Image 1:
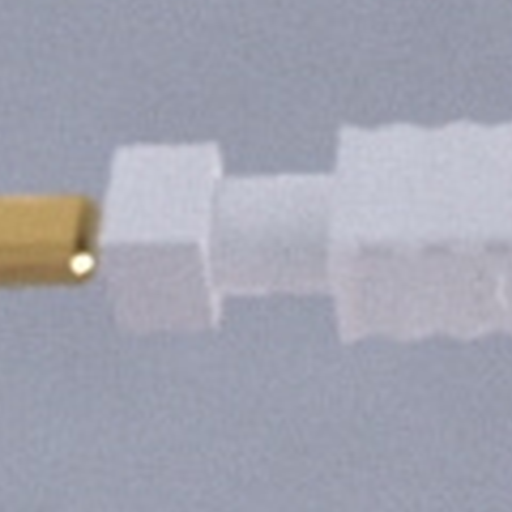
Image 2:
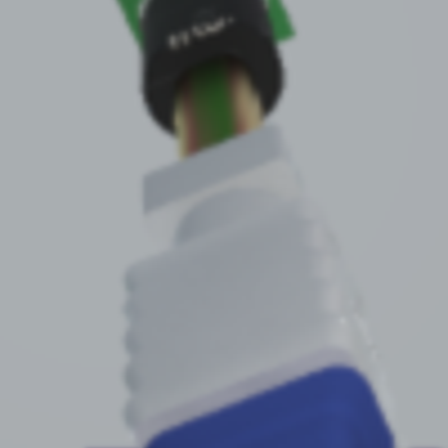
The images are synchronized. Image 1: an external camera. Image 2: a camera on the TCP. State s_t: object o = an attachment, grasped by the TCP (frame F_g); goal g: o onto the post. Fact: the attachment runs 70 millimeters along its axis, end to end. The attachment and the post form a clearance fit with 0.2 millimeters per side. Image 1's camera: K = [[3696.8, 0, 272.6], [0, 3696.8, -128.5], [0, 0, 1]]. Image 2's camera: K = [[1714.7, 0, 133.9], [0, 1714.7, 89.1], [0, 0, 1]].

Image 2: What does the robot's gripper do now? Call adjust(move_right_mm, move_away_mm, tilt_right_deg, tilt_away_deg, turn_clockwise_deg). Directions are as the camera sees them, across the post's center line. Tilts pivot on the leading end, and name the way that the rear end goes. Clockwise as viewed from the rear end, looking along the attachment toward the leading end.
adjust(0.0, -0.1, 0, 0, 0)
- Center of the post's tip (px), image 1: (94, 239)
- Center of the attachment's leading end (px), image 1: (115, 238)
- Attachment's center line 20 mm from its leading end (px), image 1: (310, 233)
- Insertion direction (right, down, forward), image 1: [-0.99, 0.04, 0.14]
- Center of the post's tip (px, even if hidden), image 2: (228, 190)
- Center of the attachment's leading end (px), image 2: (230, 198)
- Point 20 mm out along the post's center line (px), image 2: (240, 269)
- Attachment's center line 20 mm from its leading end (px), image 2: (242, 281)
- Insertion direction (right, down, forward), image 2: [0.00, -0.31, 0.95]
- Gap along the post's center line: 2.1 mm
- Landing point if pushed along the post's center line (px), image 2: (229, 191)
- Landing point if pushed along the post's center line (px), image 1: (94, 239)
